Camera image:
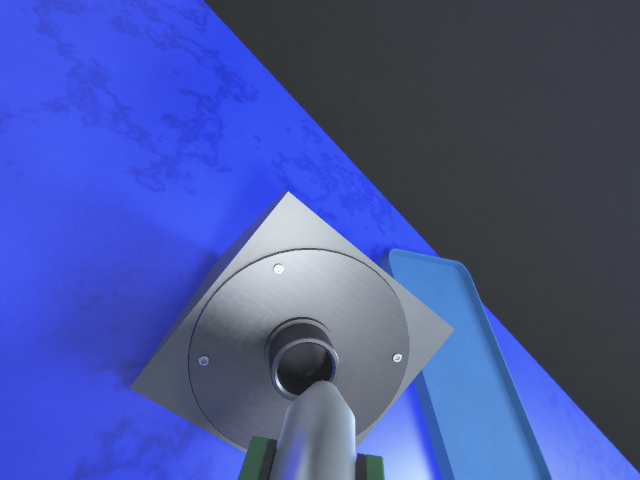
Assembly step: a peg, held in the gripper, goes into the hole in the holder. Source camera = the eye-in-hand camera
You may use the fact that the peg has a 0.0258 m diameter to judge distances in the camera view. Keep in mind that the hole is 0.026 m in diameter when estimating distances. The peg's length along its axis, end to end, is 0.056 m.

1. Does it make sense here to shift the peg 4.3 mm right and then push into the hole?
No. That move goes the wrong way. Swing the peg's rear end 18° right, pivoting on its leading end. Shift the peg 4.3 mm left. Then push it straight in.
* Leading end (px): (323, 392)
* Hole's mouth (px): (305, 370)
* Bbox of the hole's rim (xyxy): [277, 344, 333, 396]
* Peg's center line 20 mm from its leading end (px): (318, 432)
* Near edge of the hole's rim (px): (297, 346)
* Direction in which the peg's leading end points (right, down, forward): [0.10, -0.29, 0.95]
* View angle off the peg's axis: 40°
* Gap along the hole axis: 19.8 mm
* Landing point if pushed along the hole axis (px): (314, 367)
